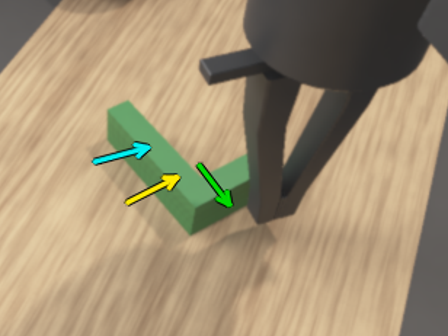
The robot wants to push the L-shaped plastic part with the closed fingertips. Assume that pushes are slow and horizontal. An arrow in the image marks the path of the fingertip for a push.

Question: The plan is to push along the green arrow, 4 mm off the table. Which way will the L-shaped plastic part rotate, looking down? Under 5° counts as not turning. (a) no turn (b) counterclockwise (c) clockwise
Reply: c
